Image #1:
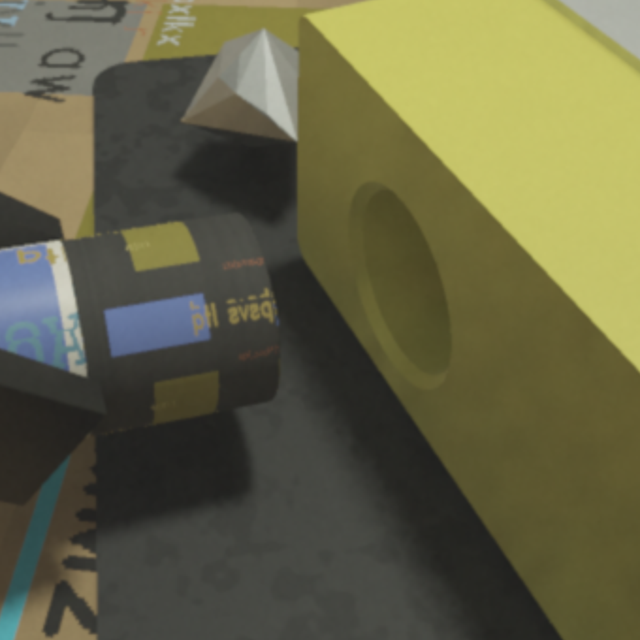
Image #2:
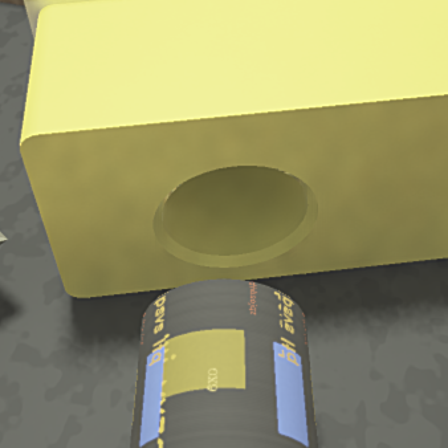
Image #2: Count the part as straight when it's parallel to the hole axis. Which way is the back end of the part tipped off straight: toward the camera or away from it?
The back end is tipped toward the camera.
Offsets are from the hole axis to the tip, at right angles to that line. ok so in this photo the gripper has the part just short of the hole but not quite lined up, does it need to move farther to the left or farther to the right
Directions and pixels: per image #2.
farther to the right
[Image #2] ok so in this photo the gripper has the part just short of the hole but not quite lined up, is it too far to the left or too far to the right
too far to the left
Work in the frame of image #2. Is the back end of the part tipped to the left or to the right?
left
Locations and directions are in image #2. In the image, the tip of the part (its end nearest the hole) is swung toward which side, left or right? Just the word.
right
